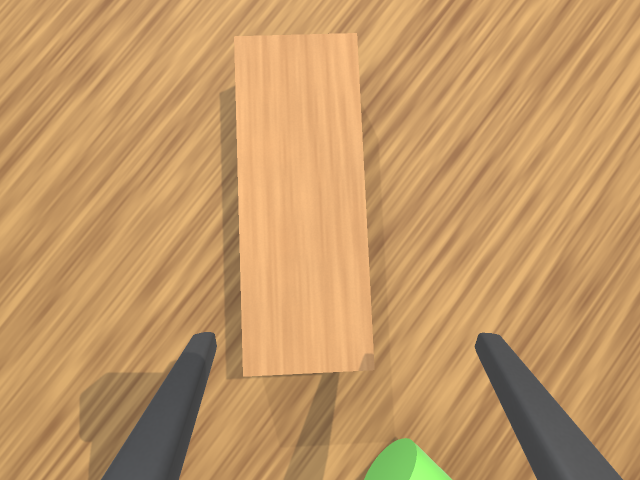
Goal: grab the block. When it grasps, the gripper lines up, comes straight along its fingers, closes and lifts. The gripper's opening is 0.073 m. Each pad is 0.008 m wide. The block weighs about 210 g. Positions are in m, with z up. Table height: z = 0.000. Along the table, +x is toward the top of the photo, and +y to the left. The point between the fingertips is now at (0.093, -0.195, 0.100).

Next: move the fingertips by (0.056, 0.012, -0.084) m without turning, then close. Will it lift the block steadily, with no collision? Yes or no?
Yes

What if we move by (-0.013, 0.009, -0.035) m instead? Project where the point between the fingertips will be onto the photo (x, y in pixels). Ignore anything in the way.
(314, 358)

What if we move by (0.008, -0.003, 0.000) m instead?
(356, 312)
